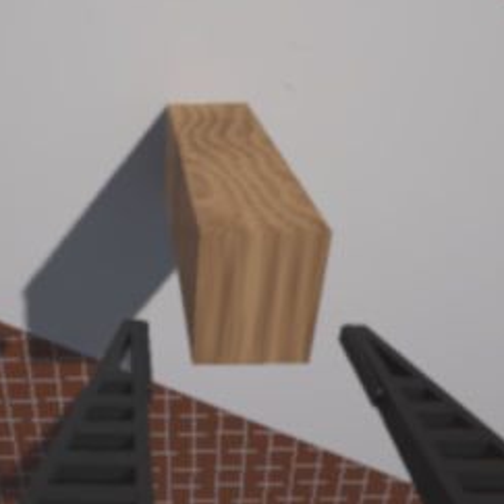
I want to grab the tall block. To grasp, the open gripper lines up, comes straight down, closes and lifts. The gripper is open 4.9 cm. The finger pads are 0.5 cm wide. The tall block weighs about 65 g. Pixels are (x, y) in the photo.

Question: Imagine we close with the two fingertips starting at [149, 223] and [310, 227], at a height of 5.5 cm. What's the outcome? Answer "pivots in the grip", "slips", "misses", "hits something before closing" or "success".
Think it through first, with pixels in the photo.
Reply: Way in: clear.
The fingers overlap it by 4.0 cm from their tips.
Width at the pads: 2.9 cm
Once gripped, the pads press on it head-on.
Weight: about 65 g
Center of mass: [224, 208], 0.3 cm horizontally from the middle of where it's gripped
The pads can hold that.
Answer: success
